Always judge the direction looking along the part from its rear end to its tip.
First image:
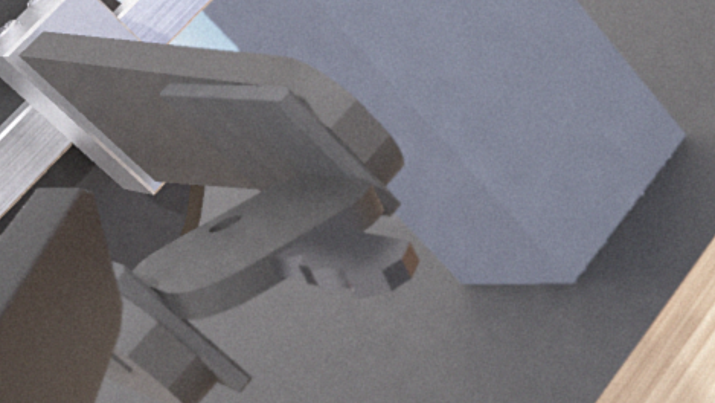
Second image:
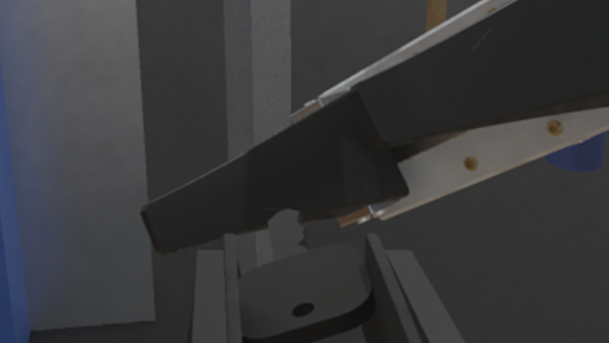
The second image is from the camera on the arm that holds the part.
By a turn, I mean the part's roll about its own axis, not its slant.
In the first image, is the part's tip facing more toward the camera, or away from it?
Toward

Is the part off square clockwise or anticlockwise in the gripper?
Anticlockwise
